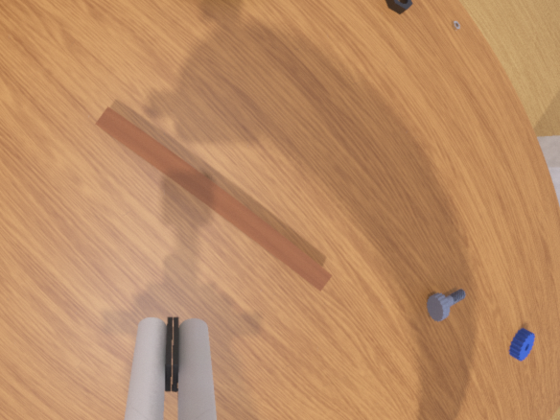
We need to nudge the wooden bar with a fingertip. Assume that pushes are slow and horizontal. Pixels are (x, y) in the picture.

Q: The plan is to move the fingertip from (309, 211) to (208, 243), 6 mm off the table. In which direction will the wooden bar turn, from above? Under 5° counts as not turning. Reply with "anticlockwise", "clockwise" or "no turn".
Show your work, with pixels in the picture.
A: In the picture, it goes mostly left.
The center of mass is at (220, 201).
The push's line passes below the center of mass.
Pushing left, below the center of mass, turns it clockwise.
Answer: clockwise
